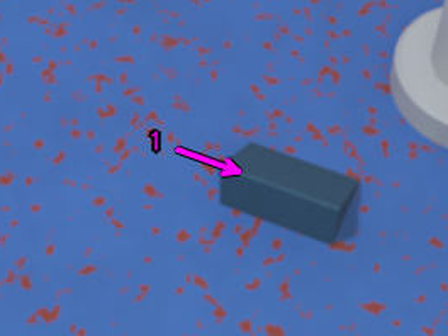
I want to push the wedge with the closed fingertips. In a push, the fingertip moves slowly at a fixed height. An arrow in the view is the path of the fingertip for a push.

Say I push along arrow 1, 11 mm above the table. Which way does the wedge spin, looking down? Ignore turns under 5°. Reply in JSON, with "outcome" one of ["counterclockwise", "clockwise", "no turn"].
{"outcome": "no turn"}
